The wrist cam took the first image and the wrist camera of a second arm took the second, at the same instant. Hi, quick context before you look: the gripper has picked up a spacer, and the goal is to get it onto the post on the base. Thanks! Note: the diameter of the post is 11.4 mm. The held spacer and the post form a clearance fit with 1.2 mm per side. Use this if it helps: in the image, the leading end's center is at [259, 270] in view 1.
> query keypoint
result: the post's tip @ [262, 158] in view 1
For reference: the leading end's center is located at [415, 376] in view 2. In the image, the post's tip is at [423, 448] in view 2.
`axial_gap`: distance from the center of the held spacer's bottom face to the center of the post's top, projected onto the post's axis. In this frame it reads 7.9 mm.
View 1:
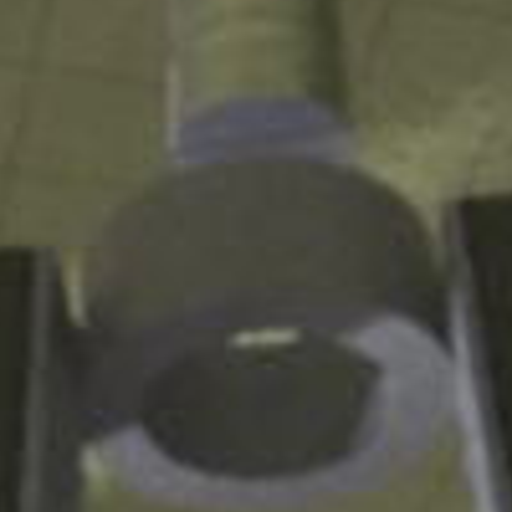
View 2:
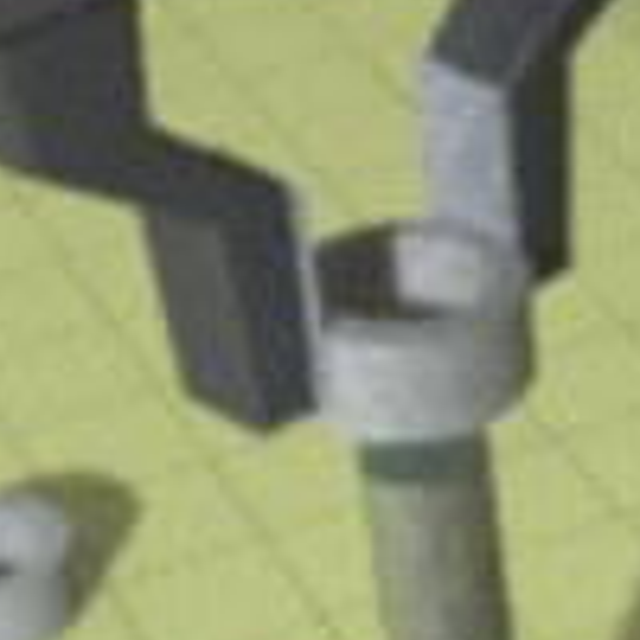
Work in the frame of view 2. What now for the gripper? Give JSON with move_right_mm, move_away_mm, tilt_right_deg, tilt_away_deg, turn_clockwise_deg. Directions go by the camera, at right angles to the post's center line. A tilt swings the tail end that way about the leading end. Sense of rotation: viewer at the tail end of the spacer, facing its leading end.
{"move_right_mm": -0.1, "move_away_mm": 0.9, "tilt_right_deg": -1, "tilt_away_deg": -1, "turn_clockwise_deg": 0}
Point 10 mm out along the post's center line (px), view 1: [267, 291]
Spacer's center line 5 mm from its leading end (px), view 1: [264, 342]
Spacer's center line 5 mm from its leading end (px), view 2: [409, 325]
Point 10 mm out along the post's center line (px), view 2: [410, 350]
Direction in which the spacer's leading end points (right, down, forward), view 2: [-0.01, 0.85, 0.52]
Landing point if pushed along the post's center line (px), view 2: [425, 454]
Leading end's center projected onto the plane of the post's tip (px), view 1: [256, 167]
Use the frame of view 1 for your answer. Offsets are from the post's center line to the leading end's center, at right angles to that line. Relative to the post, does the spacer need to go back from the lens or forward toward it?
Forward toward the lens, 1 mm.
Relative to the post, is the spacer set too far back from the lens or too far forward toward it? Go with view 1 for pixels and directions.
Too far back from the lens, 1 mm.
